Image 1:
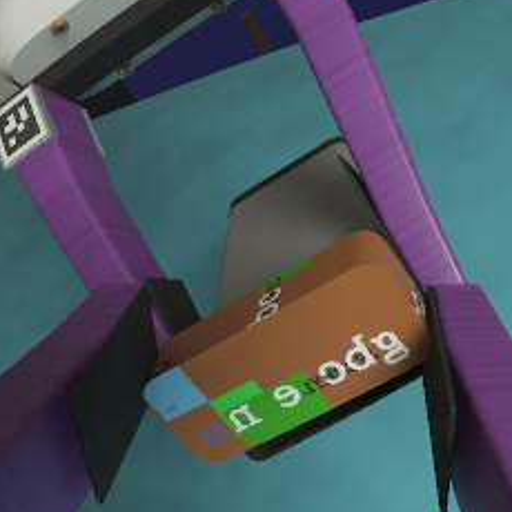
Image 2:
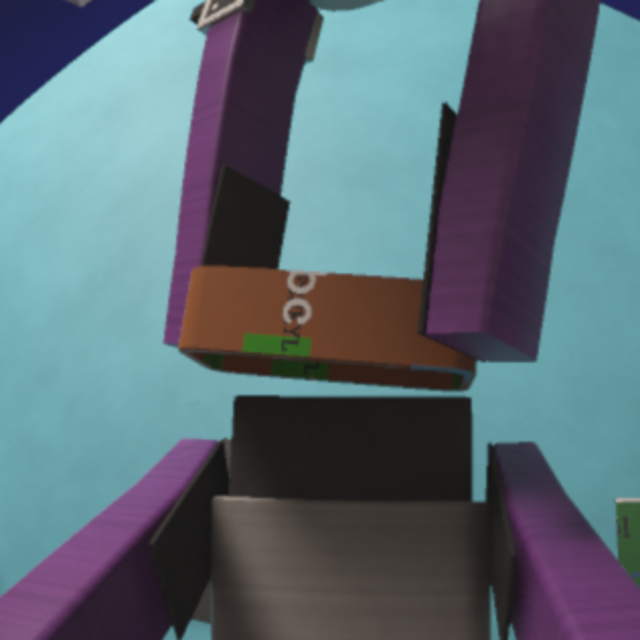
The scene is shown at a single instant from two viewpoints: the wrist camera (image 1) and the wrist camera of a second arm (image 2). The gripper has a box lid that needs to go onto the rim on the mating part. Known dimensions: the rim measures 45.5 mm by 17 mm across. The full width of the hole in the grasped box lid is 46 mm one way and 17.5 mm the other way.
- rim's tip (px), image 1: [323, 392]
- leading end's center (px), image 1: [287, 331]
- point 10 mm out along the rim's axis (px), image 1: [327, 422]
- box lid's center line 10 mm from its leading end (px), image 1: [284, 360]
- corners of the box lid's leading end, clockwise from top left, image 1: [151, 347], [372, 220], [431, 310], [217, 422]
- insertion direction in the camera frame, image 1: [-0.10, -0.32, 0.94]
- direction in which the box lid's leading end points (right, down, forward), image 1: [-0.01, -0.33, 0.94]
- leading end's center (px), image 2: [327, 372]
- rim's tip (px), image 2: [354, 404]
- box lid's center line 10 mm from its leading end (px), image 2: [333, 316]
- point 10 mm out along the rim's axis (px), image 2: [355, 354]
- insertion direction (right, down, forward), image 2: [0.00, 0.97, -0.25]
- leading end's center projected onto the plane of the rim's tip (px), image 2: [326, 386]
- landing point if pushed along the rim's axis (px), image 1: [287, 325]
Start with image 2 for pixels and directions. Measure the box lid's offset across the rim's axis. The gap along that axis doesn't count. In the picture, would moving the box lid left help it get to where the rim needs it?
No
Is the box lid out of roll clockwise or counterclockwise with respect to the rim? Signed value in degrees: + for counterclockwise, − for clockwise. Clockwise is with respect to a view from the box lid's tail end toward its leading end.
1
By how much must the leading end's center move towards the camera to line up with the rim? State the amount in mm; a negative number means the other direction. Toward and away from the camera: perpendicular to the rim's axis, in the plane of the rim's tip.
-17
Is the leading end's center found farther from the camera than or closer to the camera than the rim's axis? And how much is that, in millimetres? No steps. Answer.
17 mm closer
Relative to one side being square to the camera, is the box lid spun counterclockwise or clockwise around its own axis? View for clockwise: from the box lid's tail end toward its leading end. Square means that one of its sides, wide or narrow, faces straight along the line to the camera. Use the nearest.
clockwise
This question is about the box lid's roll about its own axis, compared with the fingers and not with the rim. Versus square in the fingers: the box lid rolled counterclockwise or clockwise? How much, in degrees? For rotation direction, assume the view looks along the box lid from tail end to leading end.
31° counterclockwise
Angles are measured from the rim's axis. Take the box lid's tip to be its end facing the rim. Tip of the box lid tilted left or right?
Left
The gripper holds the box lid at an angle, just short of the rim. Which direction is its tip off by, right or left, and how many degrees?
Left, 4 degrees
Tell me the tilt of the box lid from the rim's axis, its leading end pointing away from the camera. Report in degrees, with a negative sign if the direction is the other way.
3
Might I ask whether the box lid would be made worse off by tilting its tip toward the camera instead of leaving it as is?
No
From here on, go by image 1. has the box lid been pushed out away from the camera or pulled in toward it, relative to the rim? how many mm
pulled in toward the camera, 16 mm
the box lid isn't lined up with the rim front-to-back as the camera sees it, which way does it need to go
back, away from the camera
